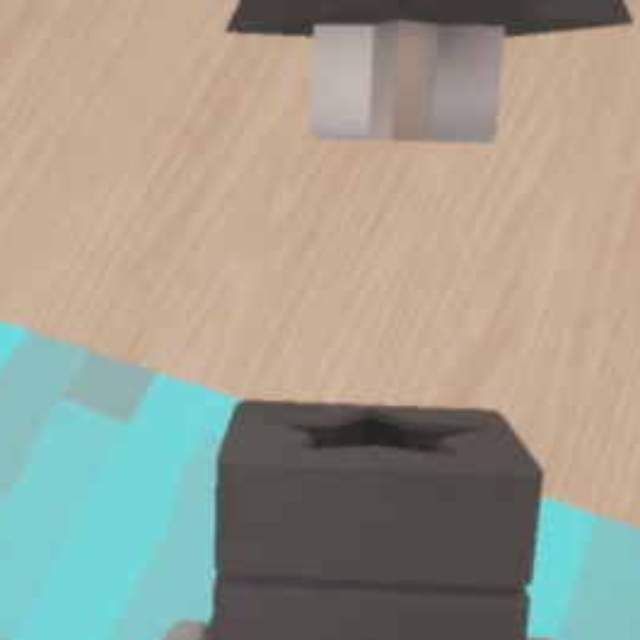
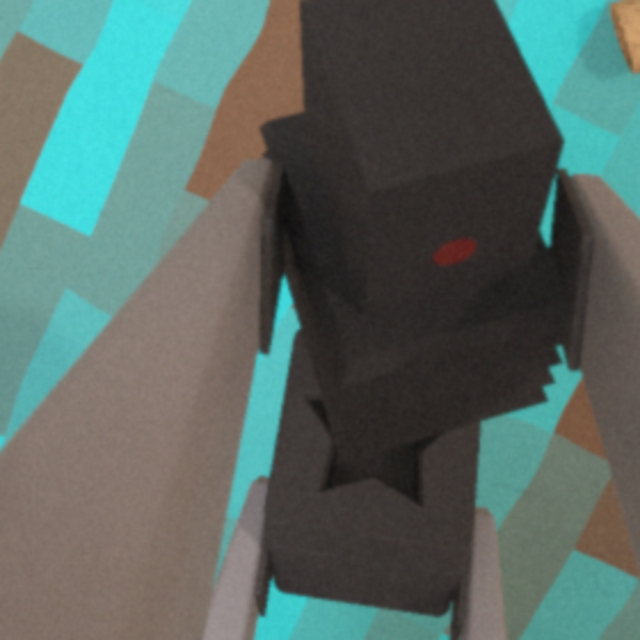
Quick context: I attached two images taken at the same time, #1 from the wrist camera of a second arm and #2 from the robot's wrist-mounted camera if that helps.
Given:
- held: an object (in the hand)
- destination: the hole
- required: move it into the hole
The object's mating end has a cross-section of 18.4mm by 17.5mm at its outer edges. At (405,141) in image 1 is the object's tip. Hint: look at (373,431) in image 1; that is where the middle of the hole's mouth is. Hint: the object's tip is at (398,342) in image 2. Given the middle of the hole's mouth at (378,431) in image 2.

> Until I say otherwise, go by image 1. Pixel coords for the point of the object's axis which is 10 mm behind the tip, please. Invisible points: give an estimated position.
(411,34)
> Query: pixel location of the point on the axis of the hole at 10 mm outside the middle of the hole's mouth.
(379,336)
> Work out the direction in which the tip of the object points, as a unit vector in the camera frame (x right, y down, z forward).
[-0.02, 0.95, 0.32]
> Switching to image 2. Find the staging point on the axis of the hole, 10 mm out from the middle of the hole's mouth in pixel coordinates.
(381,406)
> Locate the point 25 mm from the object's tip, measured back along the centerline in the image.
(407,256)
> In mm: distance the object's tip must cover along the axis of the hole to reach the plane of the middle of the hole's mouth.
29.5 mm
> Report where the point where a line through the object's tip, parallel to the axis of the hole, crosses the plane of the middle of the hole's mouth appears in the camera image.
(389,423)
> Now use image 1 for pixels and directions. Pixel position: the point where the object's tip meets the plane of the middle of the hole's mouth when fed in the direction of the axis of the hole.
(387,428)
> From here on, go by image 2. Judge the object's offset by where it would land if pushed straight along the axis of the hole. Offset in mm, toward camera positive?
-1.5 mm
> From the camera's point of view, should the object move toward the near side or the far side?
Toward the near side.
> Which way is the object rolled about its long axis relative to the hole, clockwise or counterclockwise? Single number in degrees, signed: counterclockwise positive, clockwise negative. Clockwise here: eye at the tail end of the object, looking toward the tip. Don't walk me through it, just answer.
+25
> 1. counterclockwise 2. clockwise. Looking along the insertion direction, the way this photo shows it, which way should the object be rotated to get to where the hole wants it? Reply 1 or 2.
2
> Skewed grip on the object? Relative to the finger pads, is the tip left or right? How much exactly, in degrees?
0°
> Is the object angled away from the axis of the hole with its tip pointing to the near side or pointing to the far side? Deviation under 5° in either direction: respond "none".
none
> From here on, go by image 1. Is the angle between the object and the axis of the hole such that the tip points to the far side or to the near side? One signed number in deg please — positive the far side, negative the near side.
+1
